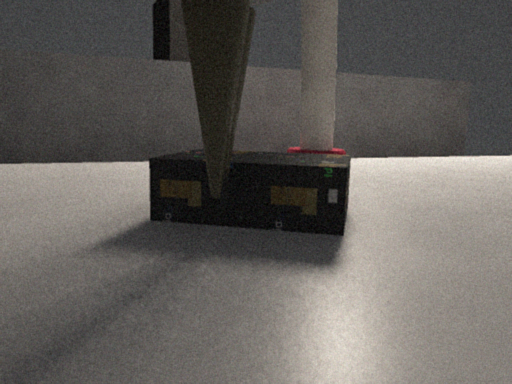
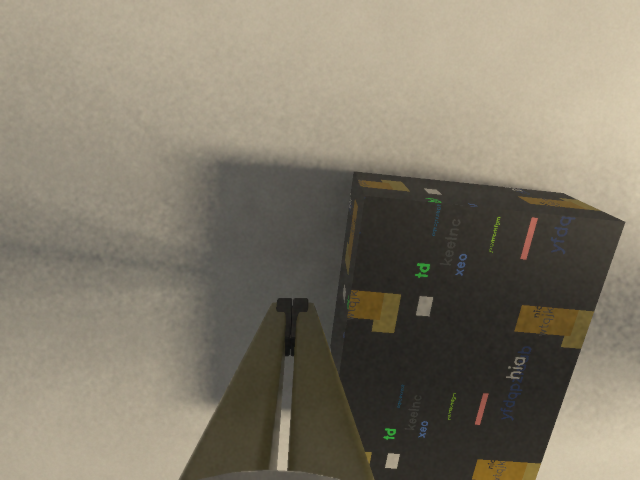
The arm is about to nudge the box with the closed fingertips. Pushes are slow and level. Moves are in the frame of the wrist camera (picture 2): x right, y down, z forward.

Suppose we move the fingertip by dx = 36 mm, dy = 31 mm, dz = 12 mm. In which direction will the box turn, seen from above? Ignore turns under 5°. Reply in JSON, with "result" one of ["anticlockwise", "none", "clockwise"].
{"result": "anticlockwise"}

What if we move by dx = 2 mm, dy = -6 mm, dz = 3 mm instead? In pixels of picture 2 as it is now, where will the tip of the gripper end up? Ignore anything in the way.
(298, 289)

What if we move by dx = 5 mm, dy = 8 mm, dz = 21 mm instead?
(307, 318)

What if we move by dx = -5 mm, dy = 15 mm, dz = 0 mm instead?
(280, 344)
